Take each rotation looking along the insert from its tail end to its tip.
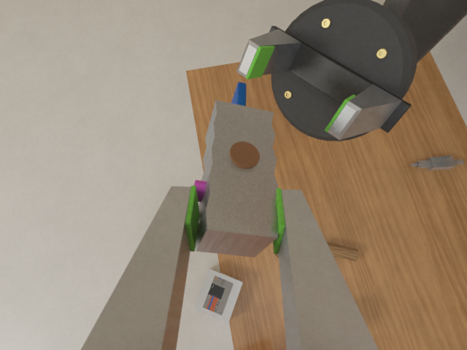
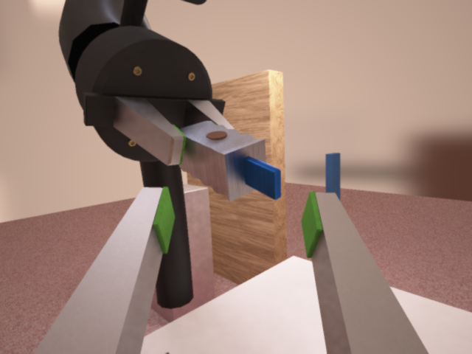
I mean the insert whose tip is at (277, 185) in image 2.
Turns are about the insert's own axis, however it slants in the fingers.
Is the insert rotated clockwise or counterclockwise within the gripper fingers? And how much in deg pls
Clockwise, 14°
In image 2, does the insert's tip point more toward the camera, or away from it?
Toward
